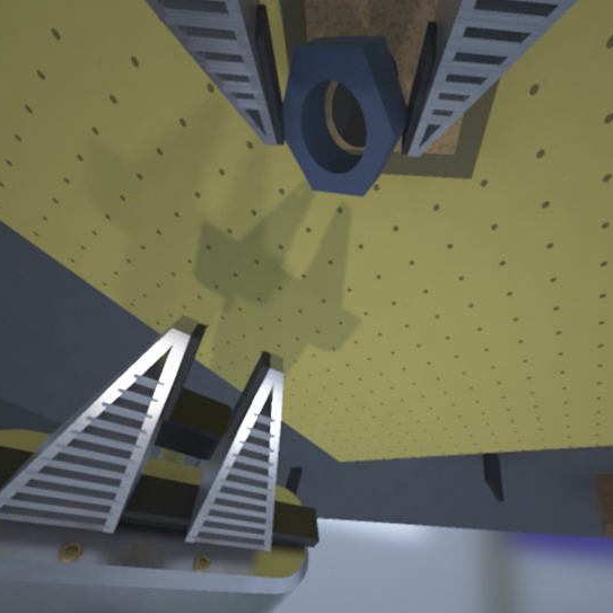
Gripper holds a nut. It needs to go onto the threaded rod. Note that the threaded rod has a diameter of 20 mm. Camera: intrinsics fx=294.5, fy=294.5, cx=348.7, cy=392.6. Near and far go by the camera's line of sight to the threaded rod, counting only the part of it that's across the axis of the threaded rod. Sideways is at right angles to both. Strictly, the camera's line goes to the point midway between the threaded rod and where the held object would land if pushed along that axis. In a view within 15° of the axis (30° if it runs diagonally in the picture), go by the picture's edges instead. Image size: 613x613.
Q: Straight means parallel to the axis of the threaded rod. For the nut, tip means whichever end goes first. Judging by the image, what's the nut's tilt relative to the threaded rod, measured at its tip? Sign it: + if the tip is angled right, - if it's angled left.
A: 10°
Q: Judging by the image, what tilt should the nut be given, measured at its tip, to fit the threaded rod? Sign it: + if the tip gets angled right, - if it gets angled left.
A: -10°
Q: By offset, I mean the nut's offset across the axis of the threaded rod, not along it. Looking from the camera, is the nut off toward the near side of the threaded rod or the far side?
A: Near side
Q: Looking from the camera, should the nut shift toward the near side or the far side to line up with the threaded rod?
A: Far side
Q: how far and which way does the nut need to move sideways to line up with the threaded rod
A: 1.0 mm right
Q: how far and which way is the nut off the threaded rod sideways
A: 1.0 mm left
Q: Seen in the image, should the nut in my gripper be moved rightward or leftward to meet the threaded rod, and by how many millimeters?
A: Rightward, 1.0 mm
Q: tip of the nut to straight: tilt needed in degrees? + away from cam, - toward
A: +7°
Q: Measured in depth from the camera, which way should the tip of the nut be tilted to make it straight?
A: Away from the camera
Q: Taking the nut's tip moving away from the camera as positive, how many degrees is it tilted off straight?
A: -7°
